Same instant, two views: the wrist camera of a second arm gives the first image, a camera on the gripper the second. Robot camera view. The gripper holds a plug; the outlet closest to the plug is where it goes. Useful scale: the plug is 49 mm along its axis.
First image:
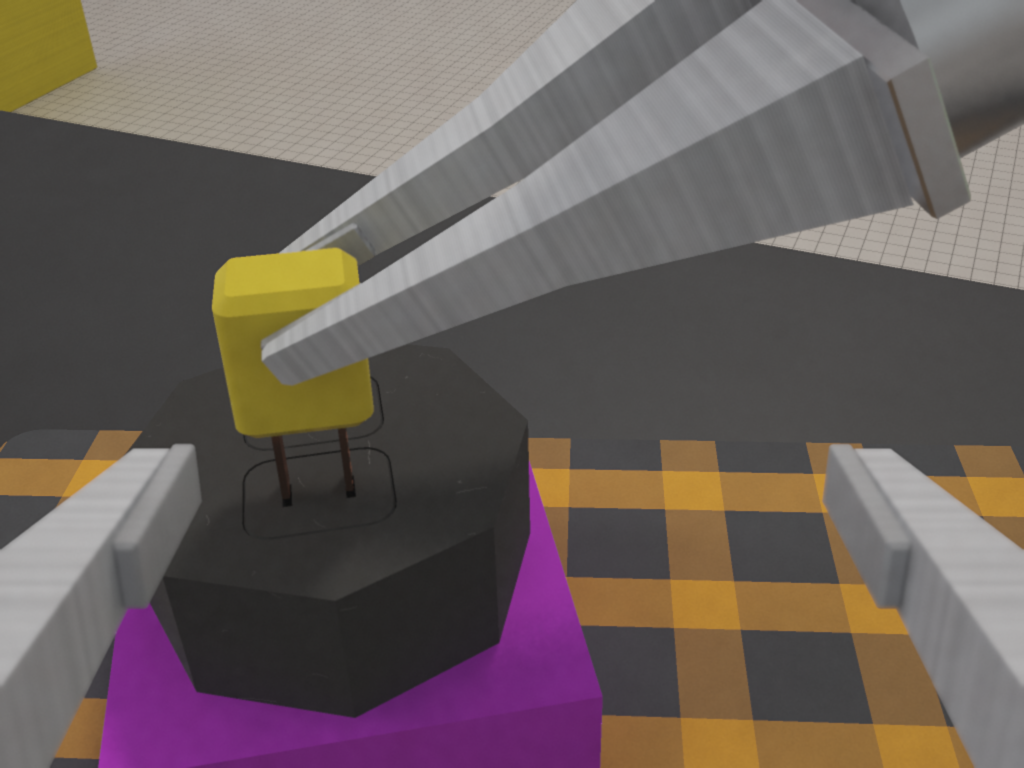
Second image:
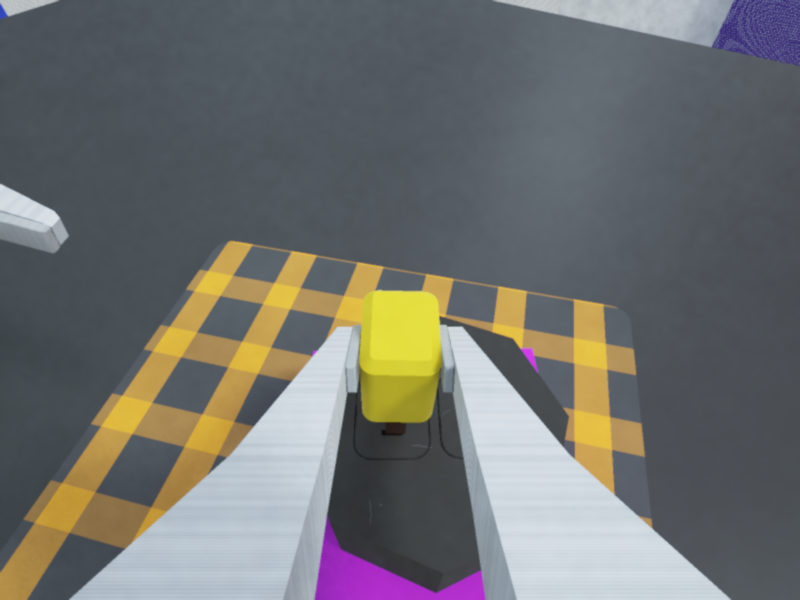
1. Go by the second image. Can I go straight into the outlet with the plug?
No. Tilt the plug's top 2 degrees left, pivoting on its tip. Move the plug 1.1 mm left. Then guide it straight in.
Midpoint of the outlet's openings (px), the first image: (318, 491)
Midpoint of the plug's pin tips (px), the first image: (317, 486)
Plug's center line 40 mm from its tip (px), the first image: (291, 316)
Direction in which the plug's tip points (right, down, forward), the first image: [0.02, 0.83, 0.56]
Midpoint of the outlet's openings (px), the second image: (391, 414)
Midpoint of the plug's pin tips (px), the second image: (395, 413)
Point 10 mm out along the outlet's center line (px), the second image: (391, 399)
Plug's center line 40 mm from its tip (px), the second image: (399, 345)
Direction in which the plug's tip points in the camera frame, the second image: [-0.04, 0.63, 0.77]
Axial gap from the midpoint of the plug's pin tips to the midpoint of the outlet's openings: 0.3 mm
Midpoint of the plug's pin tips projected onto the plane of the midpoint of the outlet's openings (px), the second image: (395, 413)
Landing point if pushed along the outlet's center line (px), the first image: (318, 487)
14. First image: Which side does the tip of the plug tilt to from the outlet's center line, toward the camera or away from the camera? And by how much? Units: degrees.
Toward, 2 degrees
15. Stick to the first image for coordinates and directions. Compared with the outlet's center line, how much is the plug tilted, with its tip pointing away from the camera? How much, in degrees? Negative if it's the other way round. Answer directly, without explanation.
-2
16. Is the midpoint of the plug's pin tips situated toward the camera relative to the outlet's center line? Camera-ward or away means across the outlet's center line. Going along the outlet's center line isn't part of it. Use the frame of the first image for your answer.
No
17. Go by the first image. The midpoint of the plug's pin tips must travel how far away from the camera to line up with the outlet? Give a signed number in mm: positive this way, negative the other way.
-1.1
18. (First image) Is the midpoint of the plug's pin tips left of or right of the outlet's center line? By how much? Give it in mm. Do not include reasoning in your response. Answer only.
0.0 mm
